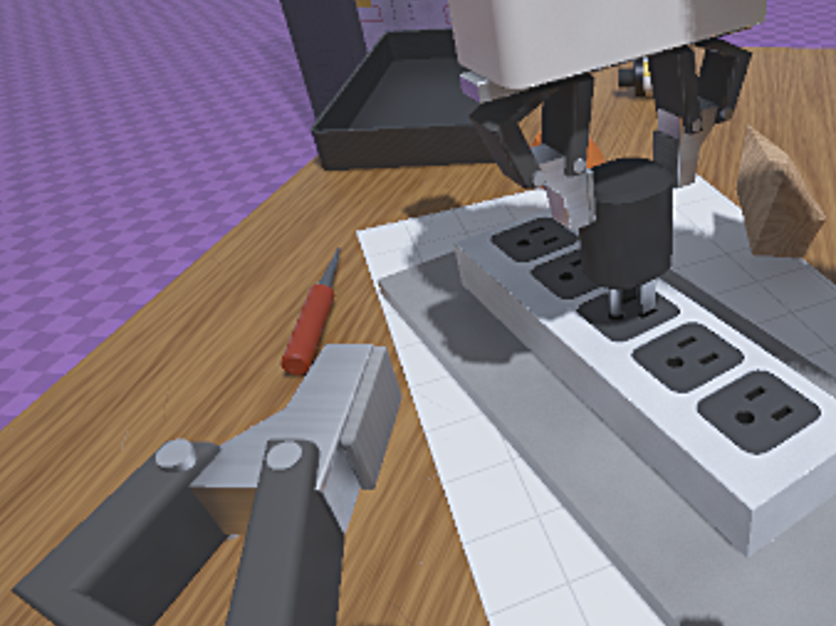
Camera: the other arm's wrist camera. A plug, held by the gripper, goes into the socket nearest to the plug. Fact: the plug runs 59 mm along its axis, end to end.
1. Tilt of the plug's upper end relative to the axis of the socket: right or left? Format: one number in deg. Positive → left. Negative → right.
-1

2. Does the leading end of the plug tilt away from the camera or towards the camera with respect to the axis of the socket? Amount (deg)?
0°
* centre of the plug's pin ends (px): (628, 307)
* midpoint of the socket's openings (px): (628, 310)
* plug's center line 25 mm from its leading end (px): (626, 255)
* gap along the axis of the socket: 1 mm
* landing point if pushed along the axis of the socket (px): (628, 310)
